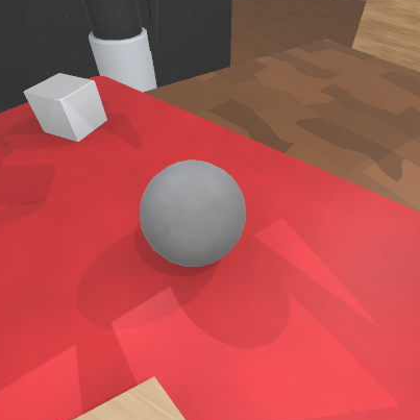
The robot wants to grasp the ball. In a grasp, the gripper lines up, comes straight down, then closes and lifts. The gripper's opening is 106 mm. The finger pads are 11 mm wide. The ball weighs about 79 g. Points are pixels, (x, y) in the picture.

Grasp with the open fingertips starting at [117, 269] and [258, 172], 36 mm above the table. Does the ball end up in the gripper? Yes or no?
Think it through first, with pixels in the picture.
Way in: clear.
The fingers overlap it by 27 mm from their tips.
Width at the pads: 61 mm
Once gripped, the pads press on it about 15° from head-on.
Weight: about 79 g
Center of mass: [193, 213], 6 mm horizontally from the middle of where it's gripped
The pads can hold that.
Answer: Yes
